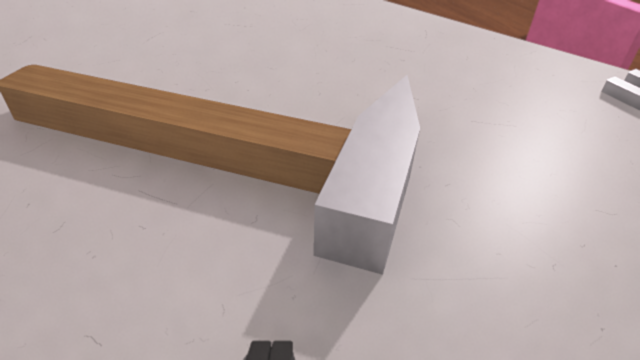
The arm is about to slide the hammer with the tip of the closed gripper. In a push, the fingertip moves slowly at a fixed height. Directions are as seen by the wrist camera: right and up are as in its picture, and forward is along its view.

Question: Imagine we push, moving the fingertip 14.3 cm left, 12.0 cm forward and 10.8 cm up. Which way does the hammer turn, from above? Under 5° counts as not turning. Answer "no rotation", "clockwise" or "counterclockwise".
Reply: clockwise

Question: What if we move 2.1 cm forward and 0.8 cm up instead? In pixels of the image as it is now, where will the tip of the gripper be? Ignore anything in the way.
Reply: [279, 305]

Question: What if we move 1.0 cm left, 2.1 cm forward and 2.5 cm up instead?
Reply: [249, 254]

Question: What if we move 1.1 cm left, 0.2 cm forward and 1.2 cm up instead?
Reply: [233, 308]
